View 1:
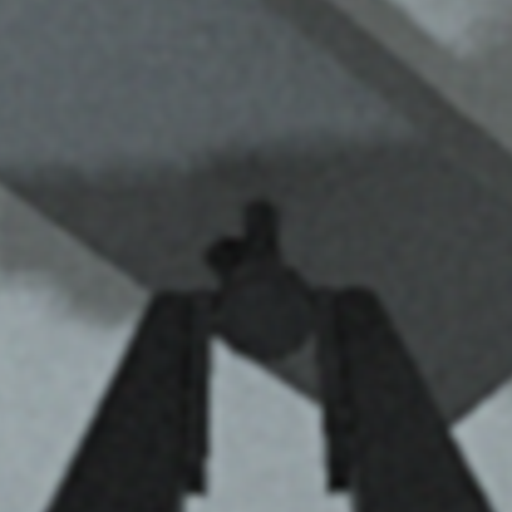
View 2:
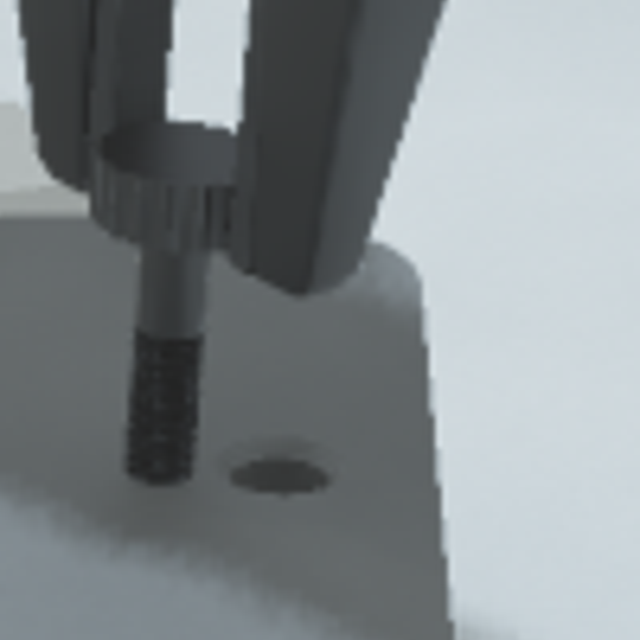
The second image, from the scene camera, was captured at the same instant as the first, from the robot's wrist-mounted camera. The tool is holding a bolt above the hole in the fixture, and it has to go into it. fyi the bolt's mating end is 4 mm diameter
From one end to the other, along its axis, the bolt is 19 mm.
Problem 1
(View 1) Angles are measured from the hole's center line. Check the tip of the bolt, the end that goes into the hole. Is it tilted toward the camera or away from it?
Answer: Toward the camera
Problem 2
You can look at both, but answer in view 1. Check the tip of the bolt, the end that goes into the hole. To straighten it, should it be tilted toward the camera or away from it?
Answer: Away from it
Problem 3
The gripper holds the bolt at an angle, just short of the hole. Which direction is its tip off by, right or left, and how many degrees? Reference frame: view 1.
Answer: Right, 3 degrees
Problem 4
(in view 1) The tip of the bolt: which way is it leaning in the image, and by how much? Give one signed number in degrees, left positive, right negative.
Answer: -3°
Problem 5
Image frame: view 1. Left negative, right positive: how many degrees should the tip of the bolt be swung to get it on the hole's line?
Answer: -3°
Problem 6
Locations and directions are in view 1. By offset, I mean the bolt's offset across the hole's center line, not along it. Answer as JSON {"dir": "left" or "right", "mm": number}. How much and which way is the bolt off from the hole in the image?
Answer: {"dir": "right", "mm": 4}
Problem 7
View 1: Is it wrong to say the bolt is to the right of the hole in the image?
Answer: No
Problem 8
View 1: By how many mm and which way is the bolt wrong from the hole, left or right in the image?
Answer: 4 mm right
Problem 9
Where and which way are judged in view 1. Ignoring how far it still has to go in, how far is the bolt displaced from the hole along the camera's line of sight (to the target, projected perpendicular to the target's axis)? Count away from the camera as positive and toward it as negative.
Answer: -6 mm
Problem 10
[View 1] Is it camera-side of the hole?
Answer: Yes.
